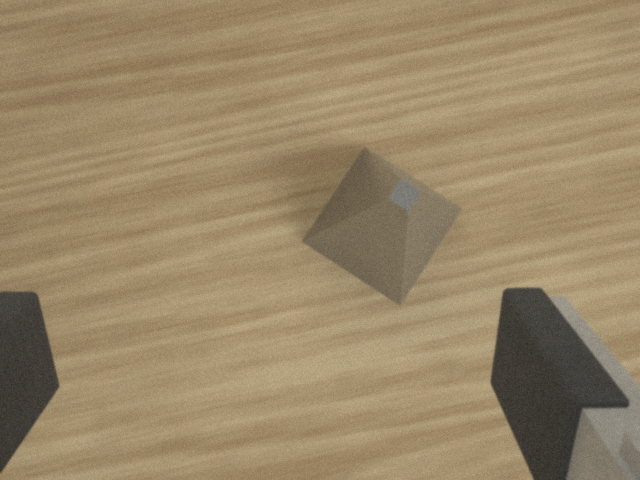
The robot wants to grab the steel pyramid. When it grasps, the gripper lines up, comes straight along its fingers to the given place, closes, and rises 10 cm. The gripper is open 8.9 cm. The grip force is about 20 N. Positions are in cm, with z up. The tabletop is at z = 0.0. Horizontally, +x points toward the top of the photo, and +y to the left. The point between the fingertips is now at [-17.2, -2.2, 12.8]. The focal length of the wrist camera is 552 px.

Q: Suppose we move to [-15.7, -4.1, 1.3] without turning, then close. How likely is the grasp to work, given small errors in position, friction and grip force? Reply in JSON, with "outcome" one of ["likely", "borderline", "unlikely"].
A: {"outcome": "unlikely"}

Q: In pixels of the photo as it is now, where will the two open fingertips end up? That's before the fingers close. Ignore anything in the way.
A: [235, 287] and [453, 285]

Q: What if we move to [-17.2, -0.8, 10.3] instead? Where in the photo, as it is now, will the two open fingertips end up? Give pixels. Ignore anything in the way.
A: [44, 334] and [409, 332]

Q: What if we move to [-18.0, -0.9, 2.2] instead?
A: [150, 346] and [379, 345]

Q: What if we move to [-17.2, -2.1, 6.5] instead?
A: [145, 328] and [430, 326]
